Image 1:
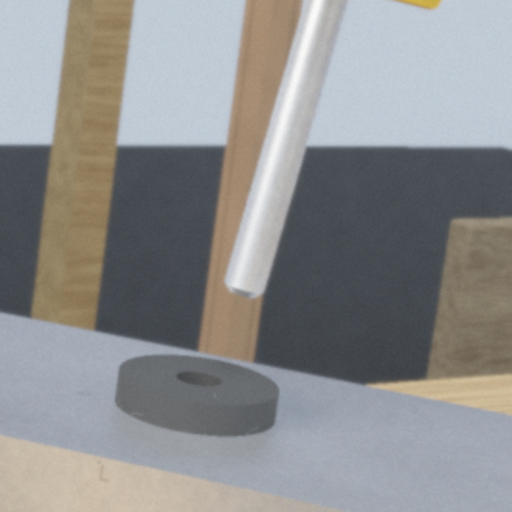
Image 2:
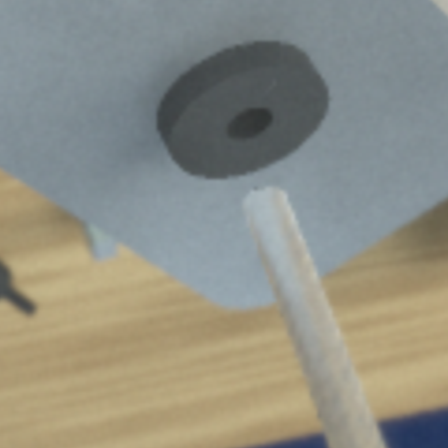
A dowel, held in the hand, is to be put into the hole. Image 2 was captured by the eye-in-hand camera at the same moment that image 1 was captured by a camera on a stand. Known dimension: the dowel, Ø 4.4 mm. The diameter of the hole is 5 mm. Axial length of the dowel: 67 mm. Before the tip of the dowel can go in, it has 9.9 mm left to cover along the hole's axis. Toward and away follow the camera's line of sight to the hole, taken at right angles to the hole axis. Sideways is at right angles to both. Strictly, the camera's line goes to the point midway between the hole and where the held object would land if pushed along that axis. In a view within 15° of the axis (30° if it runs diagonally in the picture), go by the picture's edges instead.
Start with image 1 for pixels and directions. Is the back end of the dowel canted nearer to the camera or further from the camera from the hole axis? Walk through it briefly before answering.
If it were straight, the dowel would be seen about 76° from end-on
It's seen about 80° from end-on
Its back end leans 80 - 76 = 4° further from the camera, so its tip points nearer to the camera
Answer: Further
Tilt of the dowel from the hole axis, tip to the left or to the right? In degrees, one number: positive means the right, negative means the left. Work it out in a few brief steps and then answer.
Tip at (242, 293)
30 mm back along its center line: (319, 26)
If it were straight, that would be at (279, 19)
The difference has a component of 40.6 px to the right
At about 9.51 px/mm, that's 40.6 / 9.51 = 4.3 mm
Its back end leans asin(4.3 / 30) = 8° that way, so its tip points to the left
Answer: -8
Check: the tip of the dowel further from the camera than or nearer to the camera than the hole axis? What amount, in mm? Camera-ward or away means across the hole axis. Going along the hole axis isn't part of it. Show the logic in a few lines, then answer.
Image 1: tip at (242, 293), hole at (198, 379)
Image 2: tip at (261, 195), hole at (249, 123)
Let g be the gap along the axis, d the offset away from image 1's camera, and s the offset to the right in image 1
s ≈ 3.4 mm
In image 1 it looks 9.8 mm out along the axis: 0.96 g + 0.28 d = 9.8
In image 2 it looks -2.4 mm across the axis (right is positive): -0.91 d - 0.42 s = -2.4
Solving: g = 9.9 mm, d = 1.1 mm
Answer: 1.1 mm further
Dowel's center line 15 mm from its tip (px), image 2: (309, 321)
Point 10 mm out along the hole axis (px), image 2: (291, 198)
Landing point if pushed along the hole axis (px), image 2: (220, 121)
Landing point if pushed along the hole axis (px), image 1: (230, 380)
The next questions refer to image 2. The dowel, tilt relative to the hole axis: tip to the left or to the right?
Right
